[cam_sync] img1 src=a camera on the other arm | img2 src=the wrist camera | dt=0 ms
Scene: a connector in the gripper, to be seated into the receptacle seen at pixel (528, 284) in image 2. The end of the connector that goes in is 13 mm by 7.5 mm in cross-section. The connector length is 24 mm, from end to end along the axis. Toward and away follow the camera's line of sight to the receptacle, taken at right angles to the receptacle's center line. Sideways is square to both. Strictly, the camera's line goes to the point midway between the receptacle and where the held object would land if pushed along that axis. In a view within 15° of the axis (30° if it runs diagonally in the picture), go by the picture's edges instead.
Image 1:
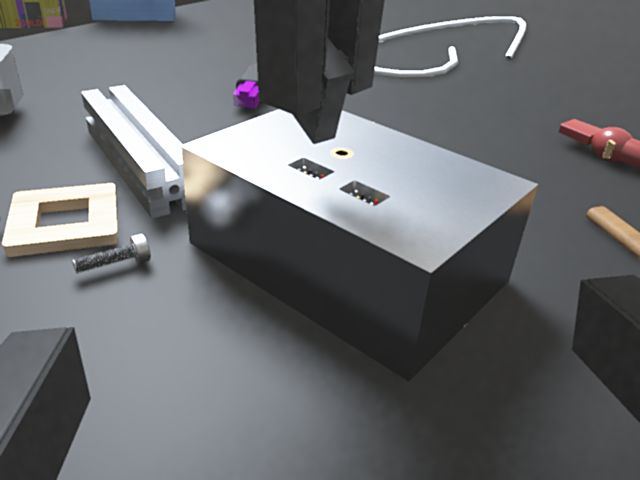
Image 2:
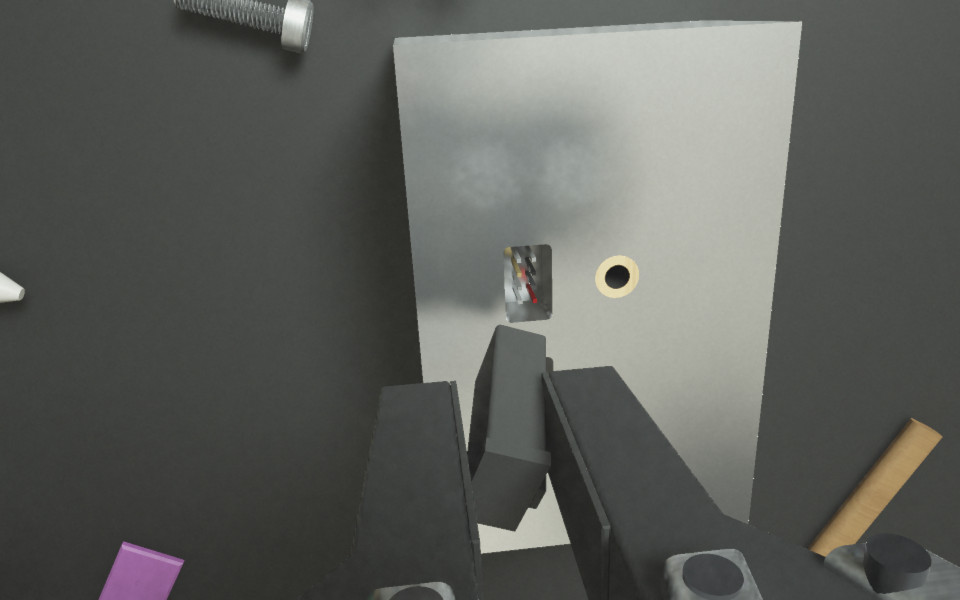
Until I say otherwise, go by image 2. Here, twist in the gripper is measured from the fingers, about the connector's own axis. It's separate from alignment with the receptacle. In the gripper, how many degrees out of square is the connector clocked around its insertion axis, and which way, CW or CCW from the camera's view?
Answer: 16° CW

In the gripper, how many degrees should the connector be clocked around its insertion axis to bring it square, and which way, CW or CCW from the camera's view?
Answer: 16° CCW

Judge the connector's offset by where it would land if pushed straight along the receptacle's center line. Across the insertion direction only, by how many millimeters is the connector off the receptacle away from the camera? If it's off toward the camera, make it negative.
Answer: +3.1 mm

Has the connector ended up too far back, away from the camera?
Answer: Yes

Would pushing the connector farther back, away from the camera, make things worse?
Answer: Yes

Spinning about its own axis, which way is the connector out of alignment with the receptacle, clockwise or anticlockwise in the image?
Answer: It's out clockwise.

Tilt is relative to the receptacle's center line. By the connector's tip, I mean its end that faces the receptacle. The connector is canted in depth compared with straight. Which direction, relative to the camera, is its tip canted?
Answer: Toward the camera

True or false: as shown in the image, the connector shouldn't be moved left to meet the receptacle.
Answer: True

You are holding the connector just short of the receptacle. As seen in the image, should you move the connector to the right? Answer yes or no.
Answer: Yes

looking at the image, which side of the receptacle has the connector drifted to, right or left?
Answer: left

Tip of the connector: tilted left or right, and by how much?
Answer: Right by 16°

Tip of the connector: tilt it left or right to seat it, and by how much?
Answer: Left by 16°

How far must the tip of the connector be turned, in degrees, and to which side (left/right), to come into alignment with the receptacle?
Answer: 16 degrees, left
